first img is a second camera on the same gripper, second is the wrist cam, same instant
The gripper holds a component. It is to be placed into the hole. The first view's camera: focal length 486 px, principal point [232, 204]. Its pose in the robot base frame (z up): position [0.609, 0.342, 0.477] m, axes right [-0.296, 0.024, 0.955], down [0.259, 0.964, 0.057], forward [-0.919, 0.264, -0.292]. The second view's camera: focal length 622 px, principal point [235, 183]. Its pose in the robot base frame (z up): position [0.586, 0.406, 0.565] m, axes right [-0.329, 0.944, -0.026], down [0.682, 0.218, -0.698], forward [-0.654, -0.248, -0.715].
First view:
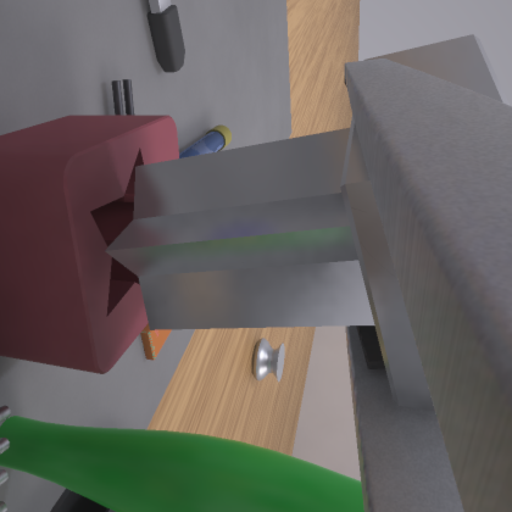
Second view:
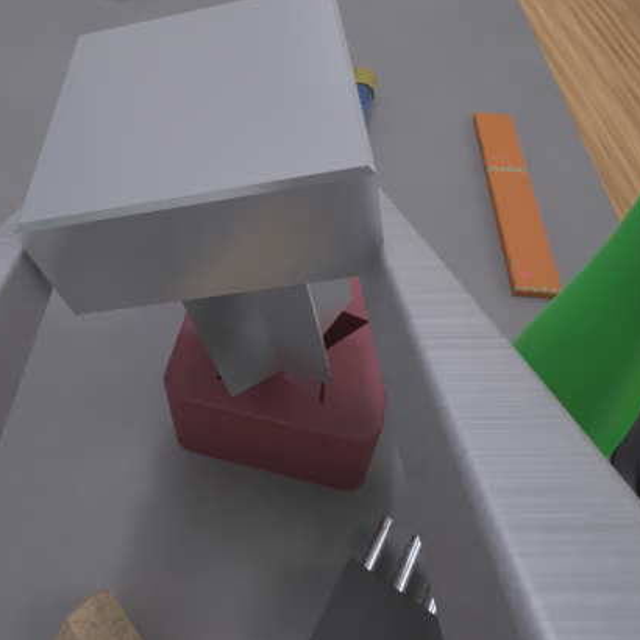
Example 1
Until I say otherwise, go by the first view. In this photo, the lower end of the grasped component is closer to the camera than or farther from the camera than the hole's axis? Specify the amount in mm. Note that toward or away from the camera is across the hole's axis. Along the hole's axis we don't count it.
Closer, 5.9 mm
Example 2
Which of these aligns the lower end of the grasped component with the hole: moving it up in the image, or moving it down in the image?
Up
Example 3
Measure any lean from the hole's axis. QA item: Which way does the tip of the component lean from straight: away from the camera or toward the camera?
The tip leans 7.5° away from the camera.
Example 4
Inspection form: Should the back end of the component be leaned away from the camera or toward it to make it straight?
The back end should be leaned 7.5° away from the camera.
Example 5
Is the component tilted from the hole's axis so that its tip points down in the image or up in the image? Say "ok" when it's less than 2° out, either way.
Down
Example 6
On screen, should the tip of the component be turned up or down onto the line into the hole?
up
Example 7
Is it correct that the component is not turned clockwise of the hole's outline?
Yes
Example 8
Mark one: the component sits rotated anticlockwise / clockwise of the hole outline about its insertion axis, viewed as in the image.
anticlockwise
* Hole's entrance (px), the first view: [136, 234]
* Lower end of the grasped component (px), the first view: [157, 245]
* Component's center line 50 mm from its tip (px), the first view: [354, 225]
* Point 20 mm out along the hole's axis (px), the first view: [205, 240]
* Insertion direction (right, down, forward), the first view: [-0.95, -0.06, 0.29]
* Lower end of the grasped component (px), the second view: [278, 329]
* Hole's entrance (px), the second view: [283, 327]
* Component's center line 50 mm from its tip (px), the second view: [233, 200]
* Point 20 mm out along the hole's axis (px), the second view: [286, 285]
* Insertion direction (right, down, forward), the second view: [0.03, 0.70, 0.72]
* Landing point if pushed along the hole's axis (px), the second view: [277, 347]
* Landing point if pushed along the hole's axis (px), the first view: [125, 243]
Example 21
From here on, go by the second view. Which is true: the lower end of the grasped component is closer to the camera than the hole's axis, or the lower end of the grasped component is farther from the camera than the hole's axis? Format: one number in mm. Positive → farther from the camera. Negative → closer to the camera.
-6.3
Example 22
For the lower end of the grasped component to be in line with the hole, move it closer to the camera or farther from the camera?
Farther
